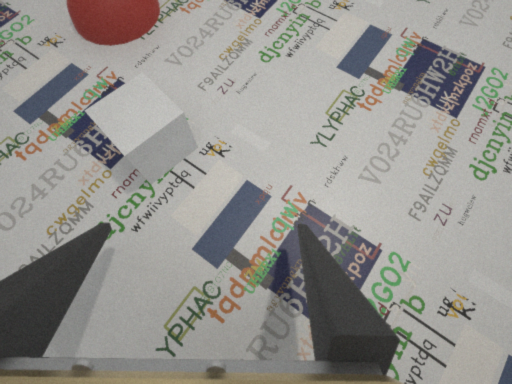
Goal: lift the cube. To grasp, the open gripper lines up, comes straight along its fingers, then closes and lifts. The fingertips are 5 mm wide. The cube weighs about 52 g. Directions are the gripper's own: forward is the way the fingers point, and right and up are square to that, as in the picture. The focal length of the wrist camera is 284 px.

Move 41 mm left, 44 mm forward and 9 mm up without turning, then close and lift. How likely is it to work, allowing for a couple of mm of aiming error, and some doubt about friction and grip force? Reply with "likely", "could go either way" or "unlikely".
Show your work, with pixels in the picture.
Open fingertips: (74, 172) and (223, 173)
Their height above the table: 8 mm
Way in: clear.
The fingers overlap it by 8 mm from their tips.
They meet a corner or a slope.
That's too steep for friction to hold.
Answer: unlikely

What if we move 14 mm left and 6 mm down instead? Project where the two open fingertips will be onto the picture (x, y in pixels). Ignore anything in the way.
(87, 235) and (270, 236)
